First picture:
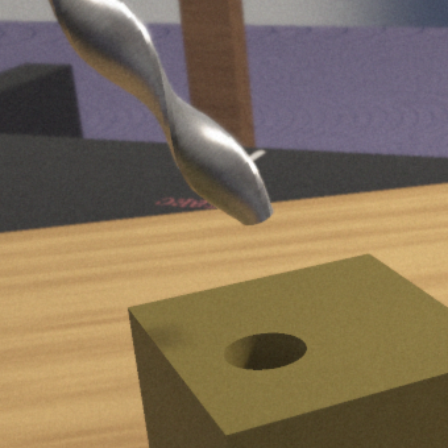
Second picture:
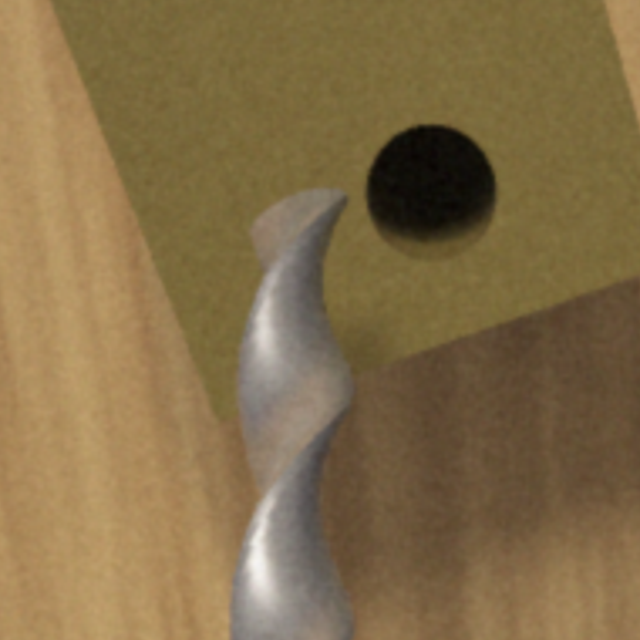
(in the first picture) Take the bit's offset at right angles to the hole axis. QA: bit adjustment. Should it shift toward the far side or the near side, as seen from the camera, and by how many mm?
Near side, 13.1 mm
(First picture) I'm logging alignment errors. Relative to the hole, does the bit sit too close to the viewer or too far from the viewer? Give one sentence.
It sits too far from the viewer.
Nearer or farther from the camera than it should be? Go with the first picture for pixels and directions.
farther
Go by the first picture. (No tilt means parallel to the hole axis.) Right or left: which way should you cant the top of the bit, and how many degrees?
Right, 32.6 degrees
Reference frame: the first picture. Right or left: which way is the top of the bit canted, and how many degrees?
Left, 32.6 degrees
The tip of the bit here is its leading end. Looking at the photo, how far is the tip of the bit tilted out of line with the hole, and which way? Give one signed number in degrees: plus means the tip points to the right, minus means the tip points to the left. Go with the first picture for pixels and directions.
32.6°
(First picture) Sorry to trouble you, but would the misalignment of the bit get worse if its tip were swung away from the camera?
Yes
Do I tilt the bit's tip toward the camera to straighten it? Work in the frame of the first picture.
Yes.
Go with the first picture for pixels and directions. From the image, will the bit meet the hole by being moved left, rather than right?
Yes
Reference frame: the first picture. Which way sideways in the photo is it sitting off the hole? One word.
right
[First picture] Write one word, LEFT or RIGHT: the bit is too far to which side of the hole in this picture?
RIGHT
